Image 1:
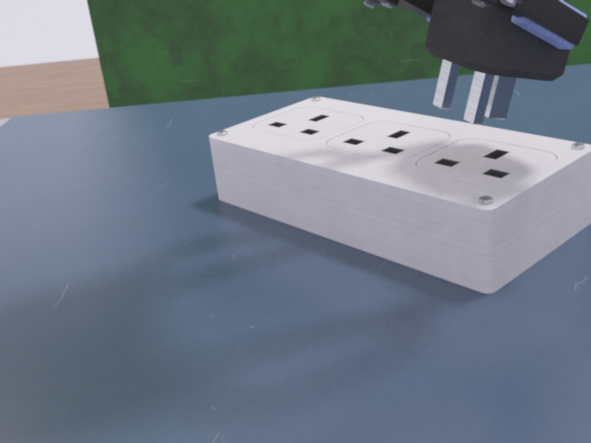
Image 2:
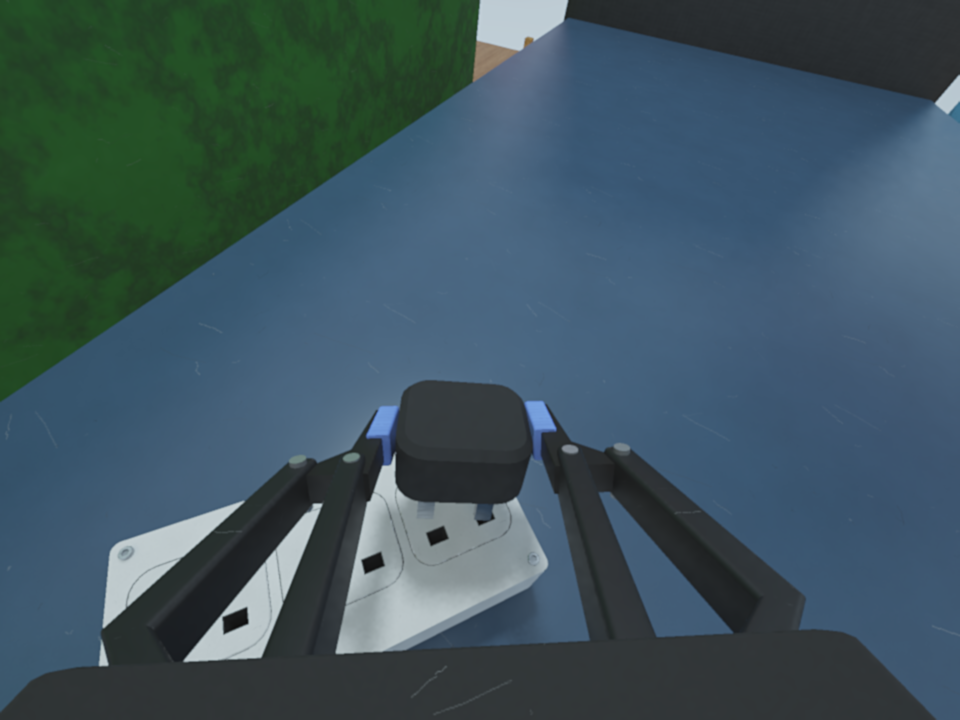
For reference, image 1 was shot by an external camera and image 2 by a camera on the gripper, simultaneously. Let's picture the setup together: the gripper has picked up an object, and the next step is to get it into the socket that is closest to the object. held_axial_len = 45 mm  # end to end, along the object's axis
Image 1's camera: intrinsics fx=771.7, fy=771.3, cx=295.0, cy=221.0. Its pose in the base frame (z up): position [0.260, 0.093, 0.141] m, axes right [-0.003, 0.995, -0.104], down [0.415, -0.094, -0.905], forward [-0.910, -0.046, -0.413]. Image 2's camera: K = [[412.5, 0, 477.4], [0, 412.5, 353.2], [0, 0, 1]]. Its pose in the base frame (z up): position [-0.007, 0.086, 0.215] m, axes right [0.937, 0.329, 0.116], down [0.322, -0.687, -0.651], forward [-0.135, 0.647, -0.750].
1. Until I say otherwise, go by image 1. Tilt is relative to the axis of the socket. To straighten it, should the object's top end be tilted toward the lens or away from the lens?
Toward the lens, 7 degrees.
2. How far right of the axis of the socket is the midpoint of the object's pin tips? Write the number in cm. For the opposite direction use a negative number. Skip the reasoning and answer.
-0.28
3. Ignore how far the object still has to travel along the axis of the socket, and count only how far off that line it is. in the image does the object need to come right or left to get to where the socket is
right
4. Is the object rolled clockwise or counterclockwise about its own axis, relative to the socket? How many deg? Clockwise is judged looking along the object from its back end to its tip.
23° clockwise
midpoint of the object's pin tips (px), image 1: (477, 116)
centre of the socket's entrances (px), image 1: (485, 160)
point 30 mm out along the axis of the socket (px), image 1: (485, 84)
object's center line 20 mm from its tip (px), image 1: (490, 63)
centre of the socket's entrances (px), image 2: (453, 505)
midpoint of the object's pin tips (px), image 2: (453, 495)
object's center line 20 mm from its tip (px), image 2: (458, 461)
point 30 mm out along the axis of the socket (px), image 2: (458, 476)
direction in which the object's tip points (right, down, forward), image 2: [-0.13, 0.83, 0.54]
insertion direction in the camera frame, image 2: [-0.12, 0.65, 0.75]
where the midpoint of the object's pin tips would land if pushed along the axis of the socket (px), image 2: (450, 511)
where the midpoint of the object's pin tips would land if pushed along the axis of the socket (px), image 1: (478, 160)
